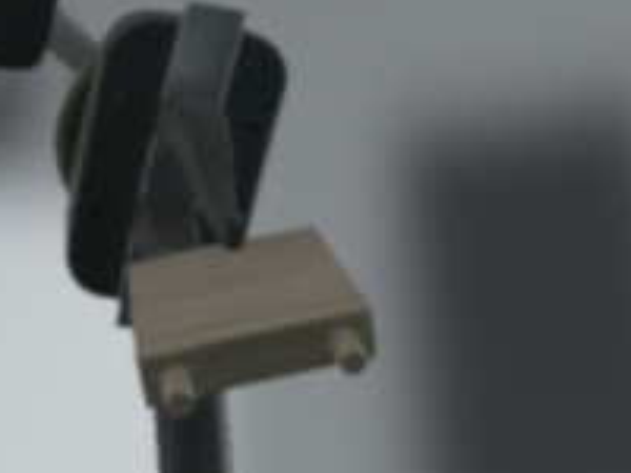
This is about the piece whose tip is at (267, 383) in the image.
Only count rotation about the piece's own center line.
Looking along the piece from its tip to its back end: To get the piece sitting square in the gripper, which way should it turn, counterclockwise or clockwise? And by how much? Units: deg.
Clockwise, 22°
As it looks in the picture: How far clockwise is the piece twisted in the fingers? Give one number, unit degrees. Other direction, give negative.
-22
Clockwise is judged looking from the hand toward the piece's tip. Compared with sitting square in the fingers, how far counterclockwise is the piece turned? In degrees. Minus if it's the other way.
-22
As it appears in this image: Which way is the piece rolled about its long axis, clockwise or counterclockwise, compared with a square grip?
Counterclockwise
